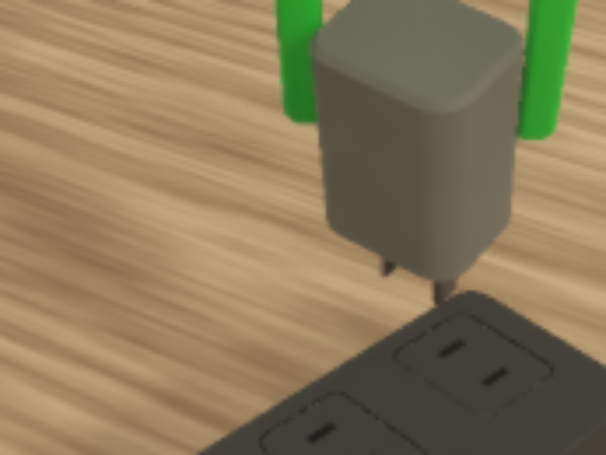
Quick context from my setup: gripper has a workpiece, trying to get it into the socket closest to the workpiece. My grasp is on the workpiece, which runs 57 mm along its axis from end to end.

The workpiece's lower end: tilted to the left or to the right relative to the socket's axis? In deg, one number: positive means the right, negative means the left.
1
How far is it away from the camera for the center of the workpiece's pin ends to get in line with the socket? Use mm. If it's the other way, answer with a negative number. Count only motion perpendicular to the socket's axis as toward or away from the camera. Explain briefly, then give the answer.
Lower end at (418, 282), socket at (473, 362)
Gap along the axis ≈ 22.7 mm
Pushed straight in, it lands at (417, 370)
Its miss has a component of 9.3 px nearer to the camera
Scale that way ≈ 3.11 px/mm
Offset = 9.3 / 3.11 = 3.0 mm
=> 3.0
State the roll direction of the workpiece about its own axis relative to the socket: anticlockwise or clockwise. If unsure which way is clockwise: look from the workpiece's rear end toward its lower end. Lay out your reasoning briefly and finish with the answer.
Across its lower end, its midline runs from (389, 267) to (448, 297)
Matched to the socket, that would run from (393, 263) to (444, 301)
So it's rolled about 10° anticlockwise
=> Anticlockwise
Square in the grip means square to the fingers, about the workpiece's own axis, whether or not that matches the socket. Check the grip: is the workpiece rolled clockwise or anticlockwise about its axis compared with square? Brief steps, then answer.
Across its lower end, its midline runs from (389, 267) to (448, 297)
Square in the fingers, that would run from (382, 280) to (454, 284)
So it's rolled about 31° clockwise
=> Clockwise
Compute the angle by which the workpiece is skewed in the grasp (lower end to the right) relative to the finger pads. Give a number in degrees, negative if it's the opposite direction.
2
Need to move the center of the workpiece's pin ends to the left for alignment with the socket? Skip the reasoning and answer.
No
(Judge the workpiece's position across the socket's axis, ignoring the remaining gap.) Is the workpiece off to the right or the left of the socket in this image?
The left
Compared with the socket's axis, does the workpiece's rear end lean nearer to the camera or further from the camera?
Nearer
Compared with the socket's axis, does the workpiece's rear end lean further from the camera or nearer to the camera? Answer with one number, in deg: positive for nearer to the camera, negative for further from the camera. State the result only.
11
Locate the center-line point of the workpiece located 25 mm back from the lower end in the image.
(417, 186)
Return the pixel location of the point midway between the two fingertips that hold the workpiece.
(419, 126)
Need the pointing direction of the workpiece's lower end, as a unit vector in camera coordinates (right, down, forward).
[0.02, 0.53, 0.85]
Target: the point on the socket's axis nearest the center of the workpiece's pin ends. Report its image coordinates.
(477, 274)
